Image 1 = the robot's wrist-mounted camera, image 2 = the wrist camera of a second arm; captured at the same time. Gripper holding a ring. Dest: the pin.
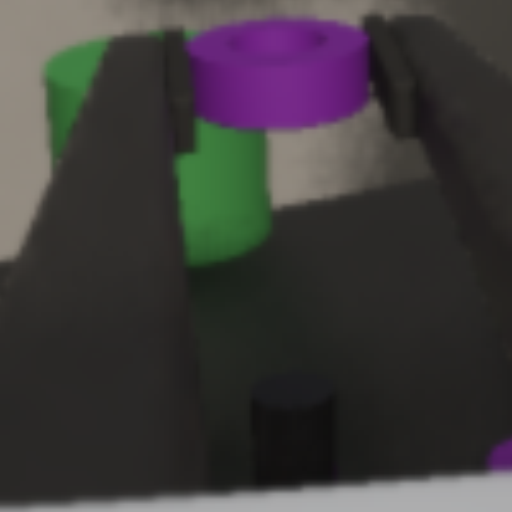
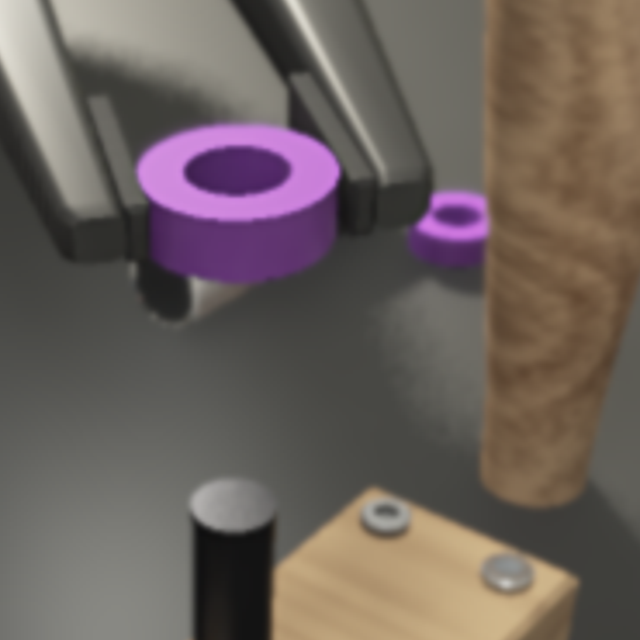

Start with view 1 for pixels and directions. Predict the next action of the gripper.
It's lined up and straight, so slide it straight on.
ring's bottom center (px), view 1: (280, 104)
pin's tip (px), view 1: (292, 389)
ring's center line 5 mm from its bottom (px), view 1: (277, 46)
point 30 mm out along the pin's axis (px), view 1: (277, 58)
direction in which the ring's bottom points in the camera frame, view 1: [0.07, 0.96, 0.26]
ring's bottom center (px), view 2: (236, 234)
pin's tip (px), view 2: (233, 504)
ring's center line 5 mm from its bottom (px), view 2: (237, 175)
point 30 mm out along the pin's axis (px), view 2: (237, 188)
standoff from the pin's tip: 0.026 m
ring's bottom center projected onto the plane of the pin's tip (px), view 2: (233, 503)
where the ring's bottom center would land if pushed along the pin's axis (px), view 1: (292, 390)
